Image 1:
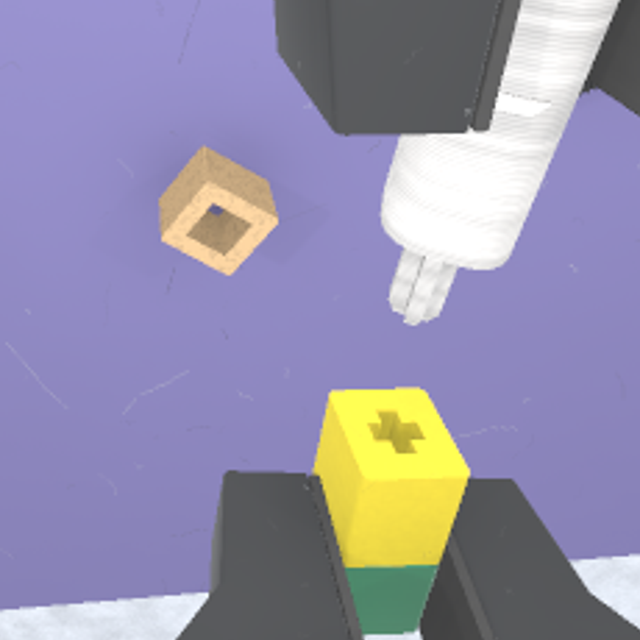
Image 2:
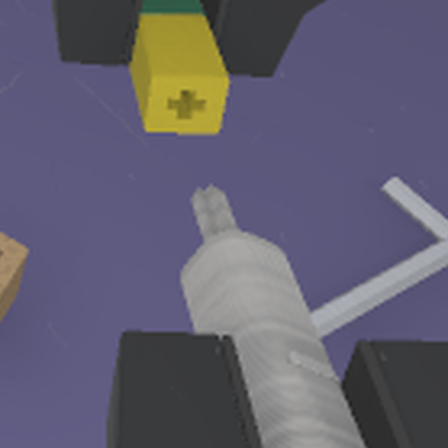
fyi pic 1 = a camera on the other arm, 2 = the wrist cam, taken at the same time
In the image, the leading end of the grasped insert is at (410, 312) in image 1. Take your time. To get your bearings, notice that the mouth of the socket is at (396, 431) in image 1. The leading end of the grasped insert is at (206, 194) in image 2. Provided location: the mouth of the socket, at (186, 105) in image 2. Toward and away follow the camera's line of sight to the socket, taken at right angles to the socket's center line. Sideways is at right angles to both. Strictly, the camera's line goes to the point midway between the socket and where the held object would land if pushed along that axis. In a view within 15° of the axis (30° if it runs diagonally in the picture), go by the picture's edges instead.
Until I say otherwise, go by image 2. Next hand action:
Swing the grasped insert's tail end 5.9° further from the camera, pivoting on its leading end. Turn it 26.0° anticlockwise, as seen from its tail end. Shift the grasped insert 0.8 mm to the right and 2.3 mm nearer to the camera. Then push it straight in.
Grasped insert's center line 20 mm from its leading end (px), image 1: (473, 137)
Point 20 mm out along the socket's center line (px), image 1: (440, 265)
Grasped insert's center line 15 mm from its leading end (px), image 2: (242, 297)
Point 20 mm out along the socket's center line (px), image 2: (225, 233)
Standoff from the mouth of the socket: 12.5 mm
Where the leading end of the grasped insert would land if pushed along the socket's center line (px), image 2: (184, 119)
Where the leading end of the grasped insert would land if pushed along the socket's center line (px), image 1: (385, 410)
